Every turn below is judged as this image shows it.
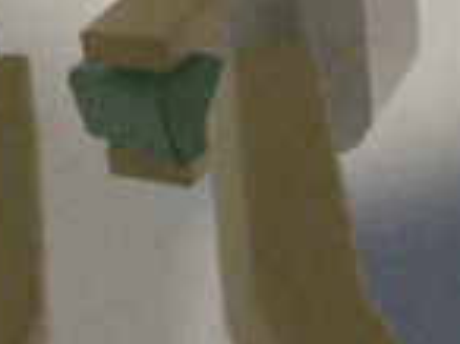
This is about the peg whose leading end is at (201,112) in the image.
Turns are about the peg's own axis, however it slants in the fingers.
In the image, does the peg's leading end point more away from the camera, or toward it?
Toward
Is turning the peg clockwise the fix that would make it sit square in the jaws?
Yes
